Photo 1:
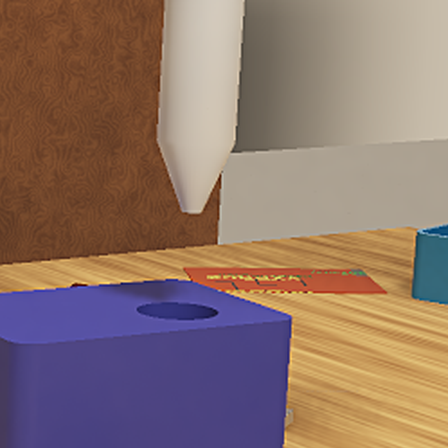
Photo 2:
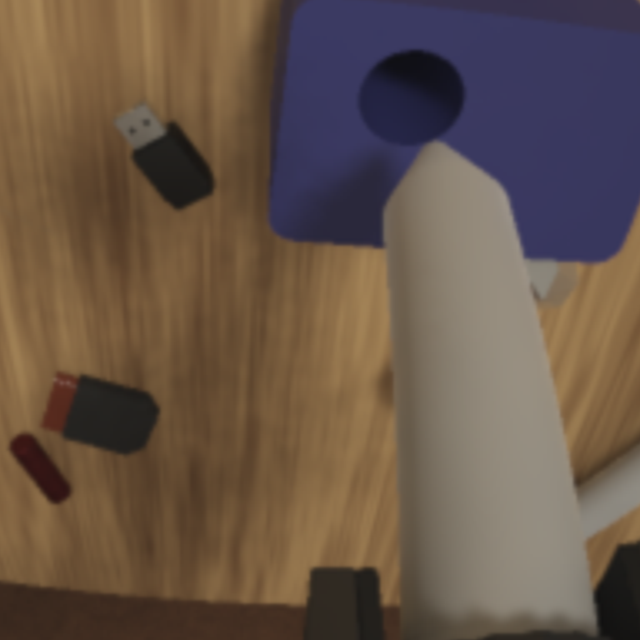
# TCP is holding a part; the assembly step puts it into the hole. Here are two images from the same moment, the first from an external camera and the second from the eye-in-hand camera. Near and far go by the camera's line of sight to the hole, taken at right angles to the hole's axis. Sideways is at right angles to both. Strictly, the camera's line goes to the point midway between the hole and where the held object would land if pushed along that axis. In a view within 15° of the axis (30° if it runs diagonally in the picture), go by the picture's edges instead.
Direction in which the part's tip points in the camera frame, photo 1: [-0.04, 0.97, 0.24]
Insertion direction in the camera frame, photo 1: [-0.02, 0.96, 0.29]
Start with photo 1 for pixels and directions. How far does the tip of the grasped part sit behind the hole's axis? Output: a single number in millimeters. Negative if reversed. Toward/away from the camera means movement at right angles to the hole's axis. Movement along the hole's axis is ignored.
-3.3
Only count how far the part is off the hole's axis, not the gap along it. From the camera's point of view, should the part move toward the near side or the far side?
Toward the far side.
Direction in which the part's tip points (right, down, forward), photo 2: [0.14, -0.56, 0.82]
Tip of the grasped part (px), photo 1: (191,211)
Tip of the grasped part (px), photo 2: (434,153)
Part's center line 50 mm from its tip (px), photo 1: (202,38)
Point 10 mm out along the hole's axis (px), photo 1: (179,278)
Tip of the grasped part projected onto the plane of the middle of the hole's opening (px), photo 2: (413,82)
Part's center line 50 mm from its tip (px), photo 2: (466,340)
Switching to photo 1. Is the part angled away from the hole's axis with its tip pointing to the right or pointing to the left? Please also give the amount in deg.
0°
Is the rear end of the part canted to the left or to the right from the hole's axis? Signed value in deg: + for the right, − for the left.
0
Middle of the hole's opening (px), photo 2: (412,99)
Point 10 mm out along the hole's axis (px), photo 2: (418,120)
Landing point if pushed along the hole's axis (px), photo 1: (186,313)
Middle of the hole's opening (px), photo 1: (177,311)
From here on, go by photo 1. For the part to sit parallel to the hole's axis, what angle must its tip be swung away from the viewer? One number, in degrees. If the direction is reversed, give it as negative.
3
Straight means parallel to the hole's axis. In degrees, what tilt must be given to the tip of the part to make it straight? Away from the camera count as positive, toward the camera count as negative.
+3°
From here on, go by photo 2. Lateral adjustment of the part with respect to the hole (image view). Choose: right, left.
Left
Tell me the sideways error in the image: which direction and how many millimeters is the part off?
Right, 1.4 mm
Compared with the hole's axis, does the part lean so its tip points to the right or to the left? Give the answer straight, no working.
Right
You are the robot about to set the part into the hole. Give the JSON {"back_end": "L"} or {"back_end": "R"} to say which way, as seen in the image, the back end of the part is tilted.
{"back_end": "L"}
